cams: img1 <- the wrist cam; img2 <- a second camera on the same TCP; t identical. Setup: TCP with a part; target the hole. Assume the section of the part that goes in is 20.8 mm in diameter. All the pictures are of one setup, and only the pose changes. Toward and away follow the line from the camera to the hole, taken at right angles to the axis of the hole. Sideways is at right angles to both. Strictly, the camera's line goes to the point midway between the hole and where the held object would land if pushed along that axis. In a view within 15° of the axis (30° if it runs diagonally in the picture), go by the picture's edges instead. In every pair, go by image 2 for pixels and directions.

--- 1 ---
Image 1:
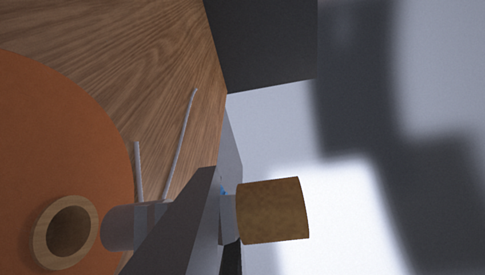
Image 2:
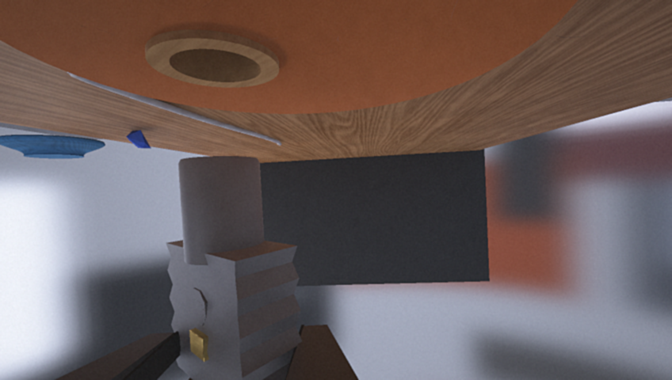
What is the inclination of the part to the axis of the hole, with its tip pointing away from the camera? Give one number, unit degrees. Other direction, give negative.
0

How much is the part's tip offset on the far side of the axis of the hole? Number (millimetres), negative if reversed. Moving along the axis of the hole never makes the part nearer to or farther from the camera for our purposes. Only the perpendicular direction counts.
-1.7
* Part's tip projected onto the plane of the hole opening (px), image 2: [214, 65]
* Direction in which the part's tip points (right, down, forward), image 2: [-0.05, -1.00, -0.03]
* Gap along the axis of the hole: 26.0 mm

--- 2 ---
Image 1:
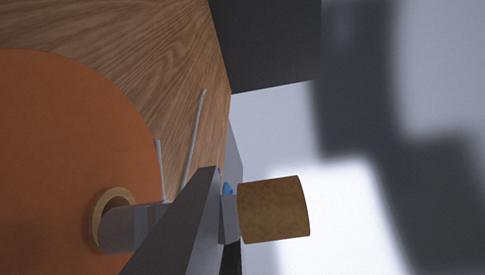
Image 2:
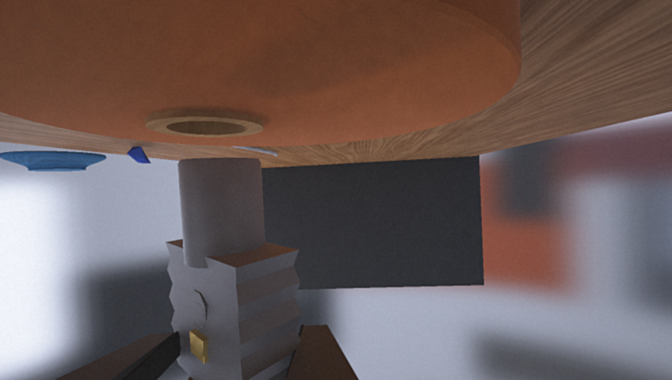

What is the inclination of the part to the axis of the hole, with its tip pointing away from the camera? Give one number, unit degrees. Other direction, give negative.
-2

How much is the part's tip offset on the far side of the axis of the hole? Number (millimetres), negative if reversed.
-17.3
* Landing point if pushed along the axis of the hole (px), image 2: [218, 117]
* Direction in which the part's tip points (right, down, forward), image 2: [-0.03, -1.00, -0.06]
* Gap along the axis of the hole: 11.5 mm

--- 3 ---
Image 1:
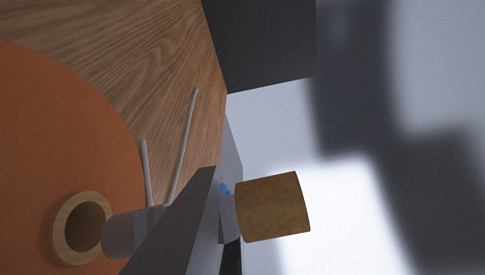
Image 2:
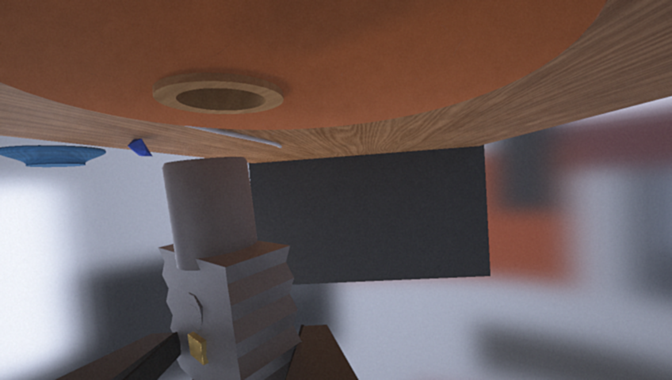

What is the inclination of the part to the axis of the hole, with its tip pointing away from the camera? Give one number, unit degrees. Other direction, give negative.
-1

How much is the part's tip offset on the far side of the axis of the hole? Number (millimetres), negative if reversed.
-4.0
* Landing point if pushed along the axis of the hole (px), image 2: [200, 96]
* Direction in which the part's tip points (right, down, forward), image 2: [-0.10, -0.99, -0.08]
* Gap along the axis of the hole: 17.2 mm

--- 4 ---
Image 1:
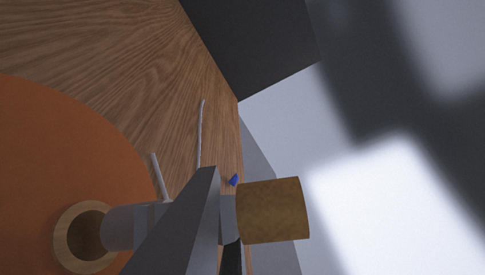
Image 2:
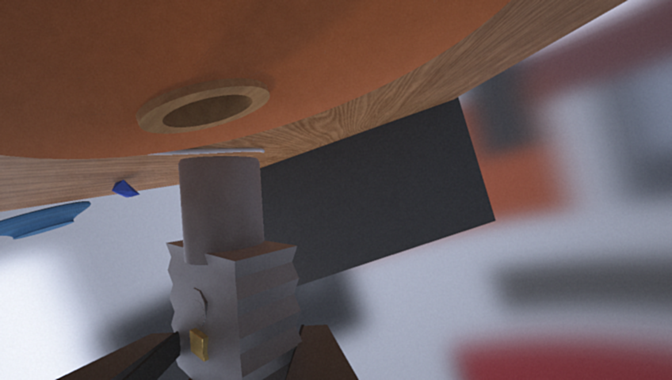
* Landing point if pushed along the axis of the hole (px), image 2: [203, 114]
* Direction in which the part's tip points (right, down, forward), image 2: [-0.05, -1.00, -0.03]
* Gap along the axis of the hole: 13.0 mm

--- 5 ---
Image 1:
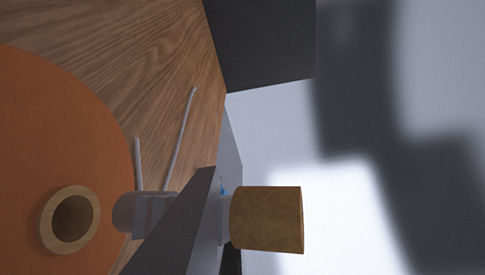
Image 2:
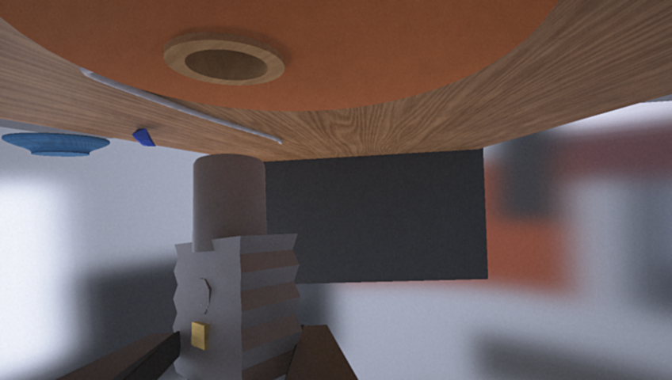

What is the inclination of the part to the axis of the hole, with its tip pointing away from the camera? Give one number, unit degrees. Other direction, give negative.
11

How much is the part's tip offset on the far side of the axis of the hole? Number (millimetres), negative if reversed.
1.8
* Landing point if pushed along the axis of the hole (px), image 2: [224, 68]
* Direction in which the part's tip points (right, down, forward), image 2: [-0.07, -0.98, 0.17]
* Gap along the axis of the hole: 29.3 mm
